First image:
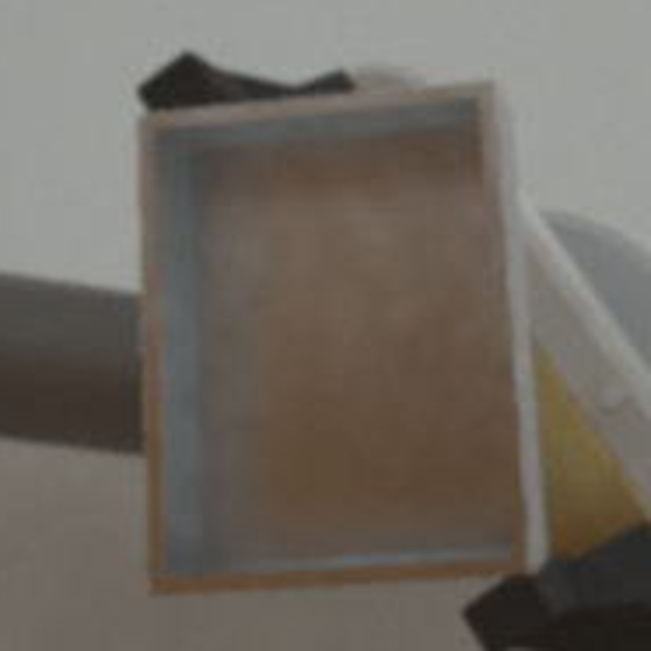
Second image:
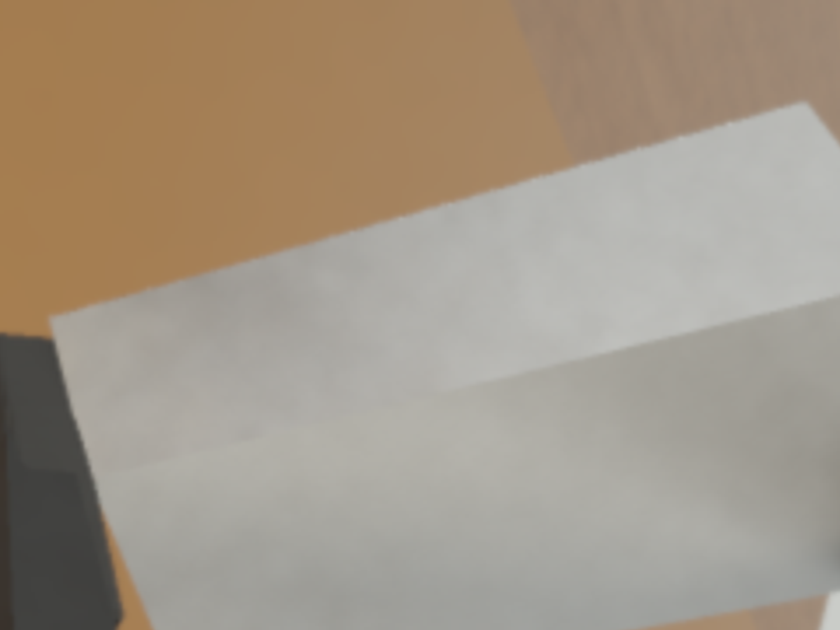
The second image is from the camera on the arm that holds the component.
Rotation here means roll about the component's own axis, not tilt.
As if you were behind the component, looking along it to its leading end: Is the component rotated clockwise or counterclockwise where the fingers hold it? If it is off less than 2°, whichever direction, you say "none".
counterclockwise
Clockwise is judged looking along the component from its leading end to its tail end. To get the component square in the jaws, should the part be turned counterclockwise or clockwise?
counterclockwise
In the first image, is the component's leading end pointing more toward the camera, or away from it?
toward
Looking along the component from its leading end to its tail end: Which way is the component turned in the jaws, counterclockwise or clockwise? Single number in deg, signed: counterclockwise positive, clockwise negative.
-30
